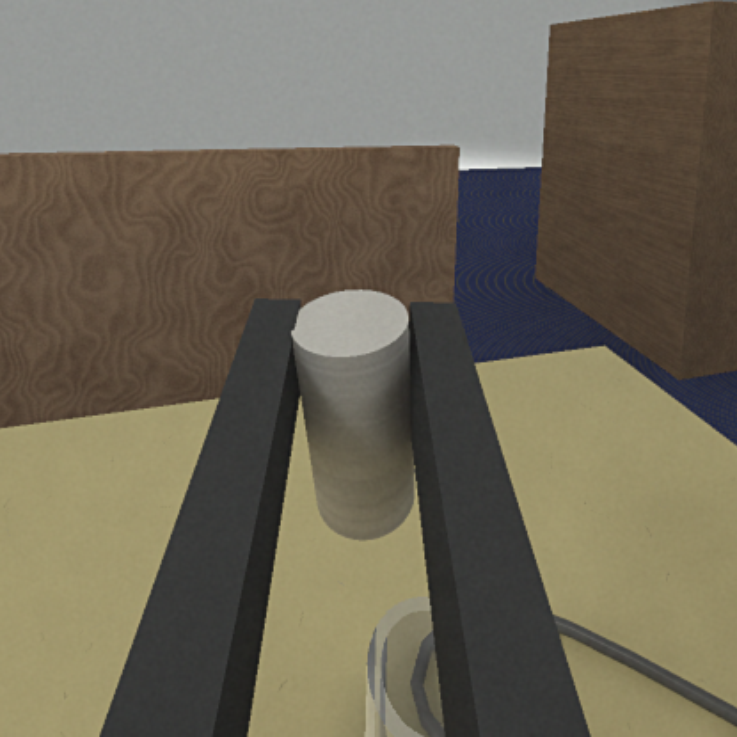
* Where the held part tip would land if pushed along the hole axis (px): (361, 672)
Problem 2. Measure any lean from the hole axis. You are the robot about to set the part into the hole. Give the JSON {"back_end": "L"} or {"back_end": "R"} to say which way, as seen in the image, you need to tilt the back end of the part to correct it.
{"back_end": "R"}
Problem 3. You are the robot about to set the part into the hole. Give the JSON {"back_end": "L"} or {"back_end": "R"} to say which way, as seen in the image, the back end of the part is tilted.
{"back_end": "L"}
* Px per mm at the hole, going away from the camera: 5.6
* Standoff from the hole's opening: 43 mm
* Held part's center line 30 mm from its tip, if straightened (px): (368, 355)
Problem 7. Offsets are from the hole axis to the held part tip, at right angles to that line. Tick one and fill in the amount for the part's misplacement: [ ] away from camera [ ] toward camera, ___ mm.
Toward camera, 3 mm
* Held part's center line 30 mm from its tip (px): (353, 360)
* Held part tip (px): (365, 490)
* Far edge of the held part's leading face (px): (370, 449)
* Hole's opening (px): (432, 668)
